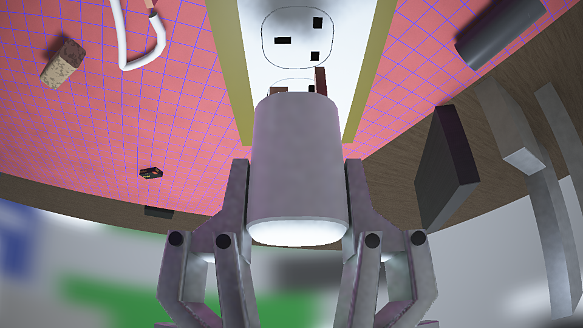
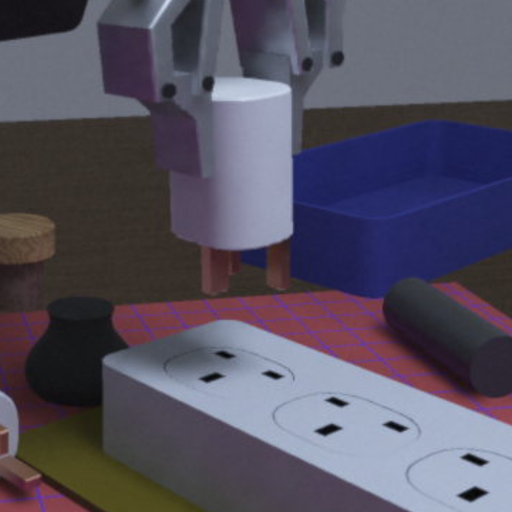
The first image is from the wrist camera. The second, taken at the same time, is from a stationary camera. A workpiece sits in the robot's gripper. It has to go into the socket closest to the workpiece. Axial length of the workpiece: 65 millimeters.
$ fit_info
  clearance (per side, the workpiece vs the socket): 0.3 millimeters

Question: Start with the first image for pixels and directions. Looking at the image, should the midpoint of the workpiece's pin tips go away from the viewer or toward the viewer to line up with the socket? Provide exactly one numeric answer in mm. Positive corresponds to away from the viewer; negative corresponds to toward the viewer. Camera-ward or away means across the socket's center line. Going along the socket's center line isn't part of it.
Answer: -3.3
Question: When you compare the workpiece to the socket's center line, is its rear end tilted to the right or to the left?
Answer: left
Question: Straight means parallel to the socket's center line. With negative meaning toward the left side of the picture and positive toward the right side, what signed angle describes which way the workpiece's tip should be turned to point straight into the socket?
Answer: -1.7°
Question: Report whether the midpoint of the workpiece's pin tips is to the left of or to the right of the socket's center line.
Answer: left
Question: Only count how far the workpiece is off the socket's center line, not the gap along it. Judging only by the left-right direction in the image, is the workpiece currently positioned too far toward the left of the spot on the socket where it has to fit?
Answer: Yes
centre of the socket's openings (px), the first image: [297, 40]
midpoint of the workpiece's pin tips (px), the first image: [295, 88]
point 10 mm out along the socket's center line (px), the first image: [298, 52]
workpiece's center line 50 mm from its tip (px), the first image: [297, 194]
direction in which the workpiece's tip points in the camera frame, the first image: [0.00, -0.88, 0.47]
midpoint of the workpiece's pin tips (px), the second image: [232, 286]
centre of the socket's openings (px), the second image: [228, 371]
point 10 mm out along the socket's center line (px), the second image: [228, 343]
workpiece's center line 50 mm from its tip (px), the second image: [229, 134]
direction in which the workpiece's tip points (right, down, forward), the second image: [0.05, 0.98, 0.19]
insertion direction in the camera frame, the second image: [0.01, 0.98, 0.18]
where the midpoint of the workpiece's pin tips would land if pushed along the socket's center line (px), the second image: [231, 376]
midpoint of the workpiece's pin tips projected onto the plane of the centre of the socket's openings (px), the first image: [293, 45]
